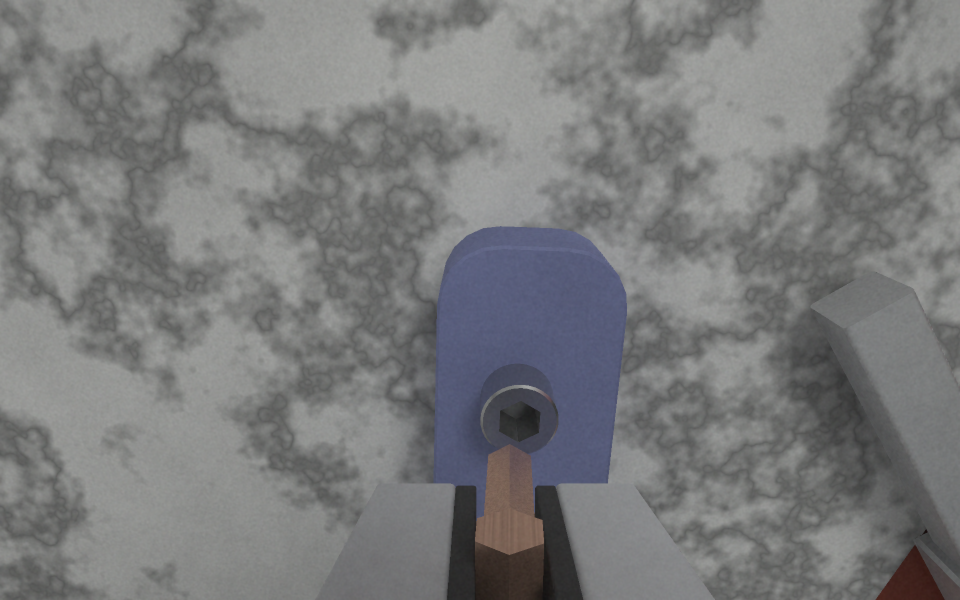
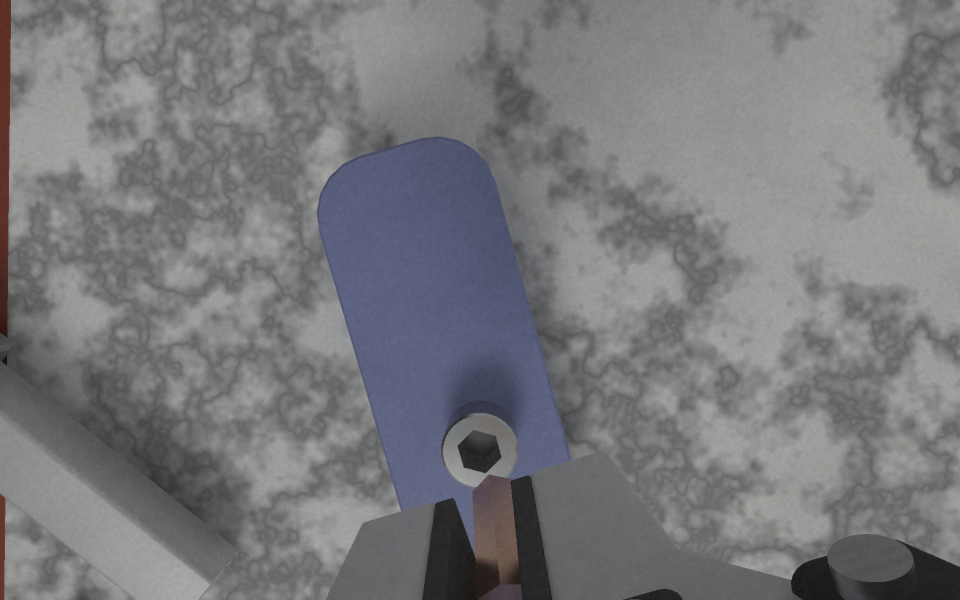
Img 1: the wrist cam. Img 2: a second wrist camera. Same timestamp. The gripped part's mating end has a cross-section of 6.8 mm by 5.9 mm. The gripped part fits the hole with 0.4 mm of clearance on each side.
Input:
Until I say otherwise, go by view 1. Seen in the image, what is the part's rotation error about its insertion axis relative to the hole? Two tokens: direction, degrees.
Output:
anticlockwise 2

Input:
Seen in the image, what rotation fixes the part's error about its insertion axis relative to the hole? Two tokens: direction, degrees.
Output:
clockwise 2

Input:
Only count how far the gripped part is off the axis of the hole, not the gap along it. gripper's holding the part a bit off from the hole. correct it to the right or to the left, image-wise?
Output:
to the right

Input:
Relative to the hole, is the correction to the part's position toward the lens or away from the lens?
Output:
Away from the lens

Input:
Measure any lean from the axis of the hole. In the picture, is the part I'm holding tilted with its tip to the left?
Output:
No

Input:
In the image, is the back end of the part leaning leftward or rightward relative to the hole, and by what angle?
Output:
Leftward, 2°

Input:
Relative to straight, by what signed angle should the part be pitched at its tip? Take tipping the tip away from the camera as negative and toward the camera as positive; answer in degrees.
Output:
+3°

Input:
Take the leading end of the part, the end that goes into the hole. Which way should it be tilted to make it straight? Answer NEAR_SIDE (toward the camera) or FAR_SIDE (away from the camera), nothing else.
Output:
NEAR_SIDE

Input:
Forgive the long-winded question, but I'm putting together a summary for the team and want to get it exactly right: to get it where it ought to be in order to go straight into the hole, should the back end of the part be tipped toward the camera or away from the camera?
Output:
Away
